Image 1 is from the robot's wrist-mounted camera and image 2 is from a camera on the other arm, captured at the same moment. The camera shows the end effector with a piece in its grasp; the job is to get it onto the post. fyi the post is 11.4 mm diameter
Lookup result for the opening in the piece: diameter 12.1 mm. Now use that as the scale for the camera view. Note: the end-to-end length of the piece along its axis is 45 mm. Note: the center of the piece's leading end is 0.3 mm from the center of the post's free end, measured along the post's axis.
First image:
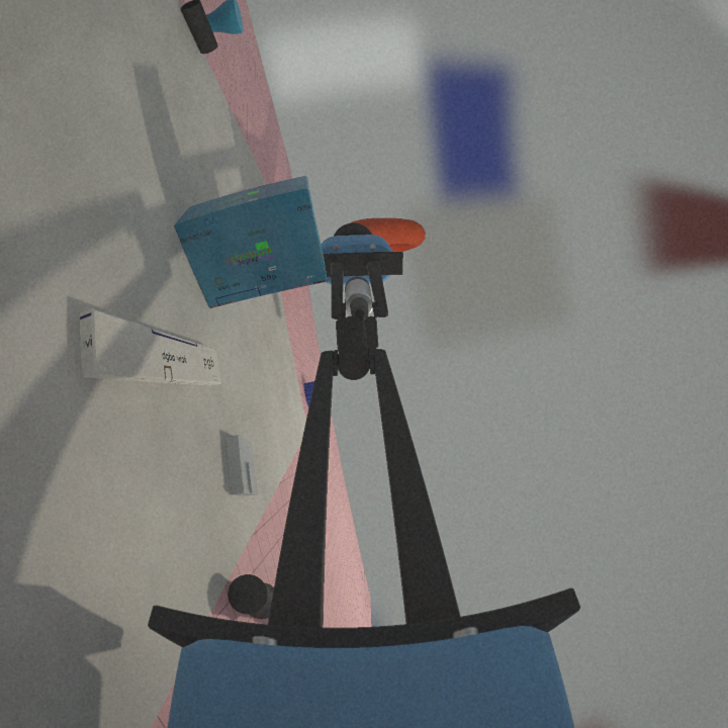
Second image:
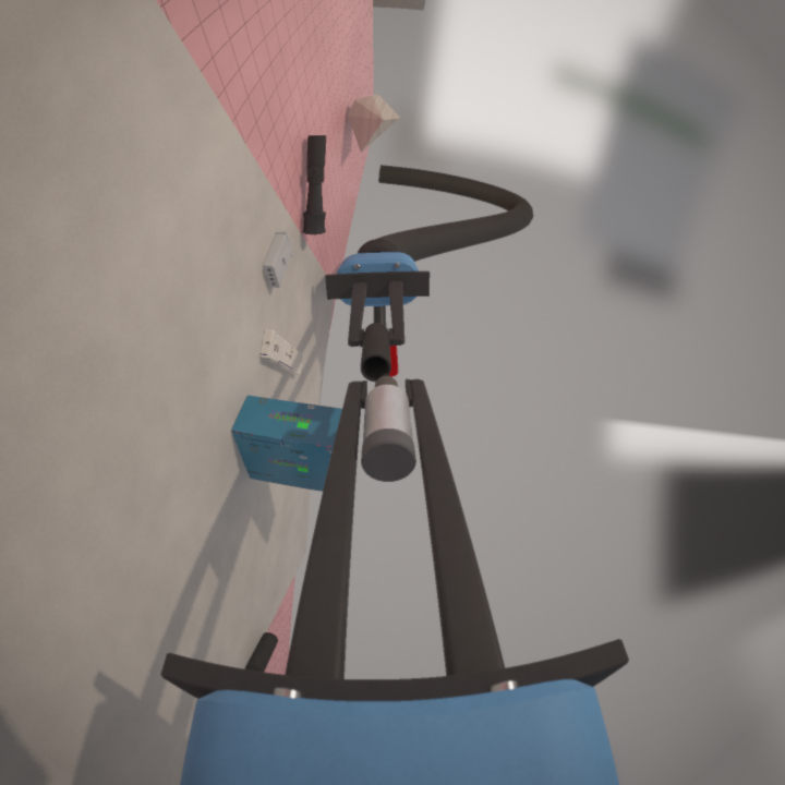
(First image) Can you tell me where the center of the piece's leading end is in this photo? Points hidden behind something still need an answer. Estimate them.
[352, 327]
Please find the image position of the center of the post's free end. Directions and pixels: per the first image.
[360, 319]
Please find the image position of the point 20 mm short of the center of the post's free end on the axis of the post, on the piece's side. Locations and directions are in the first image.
[361, 335]
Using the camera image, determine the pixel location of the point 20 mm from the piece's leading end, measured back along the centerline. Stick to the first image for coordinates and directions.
[352, 342]
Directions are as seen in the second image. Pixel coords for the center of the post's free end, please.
[386, 376]
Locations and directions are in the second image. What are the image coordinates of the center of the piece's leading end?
[375, 368]
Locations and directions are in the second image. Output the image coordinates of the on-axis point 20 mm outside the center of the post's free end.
[385, 358]
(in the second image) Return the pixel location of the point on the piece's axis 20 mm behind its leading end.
[376, 351]
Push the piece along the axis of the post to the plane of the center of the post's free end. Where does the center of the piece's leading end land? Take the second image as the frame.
[375, 368]
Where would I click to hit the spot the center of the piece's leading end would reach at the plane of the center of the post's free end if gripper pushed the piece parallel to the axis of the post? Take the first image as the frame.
[352, 327]
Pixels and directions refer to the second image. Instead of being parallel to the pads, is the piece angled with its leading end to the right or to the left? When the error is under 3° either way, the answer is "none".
none
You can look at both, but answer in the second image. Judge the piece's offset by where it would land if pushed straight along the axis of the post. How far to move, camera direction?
4.2 mm away from the camera.
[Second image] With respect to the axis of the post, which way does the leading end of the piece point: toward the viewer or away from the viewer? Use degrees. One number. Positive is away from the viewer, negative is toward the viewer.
-2
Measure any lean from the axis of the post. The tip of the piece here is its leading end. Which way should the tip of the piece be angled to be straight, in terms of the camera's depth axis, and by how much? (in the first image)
Toward the camera, 2°
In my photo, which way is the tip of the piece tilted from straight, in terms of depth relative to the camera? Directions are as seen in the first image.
Away from the camera
